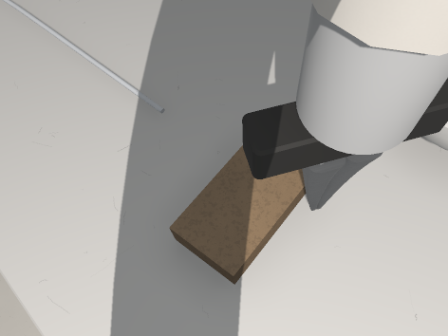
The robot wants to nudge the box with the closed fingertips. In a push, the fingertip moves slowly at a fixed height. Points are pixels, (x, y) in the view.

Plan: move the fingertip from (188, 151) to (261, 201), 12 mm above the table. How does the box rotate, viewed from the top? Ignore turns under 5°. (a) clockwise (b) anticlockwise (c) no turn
a
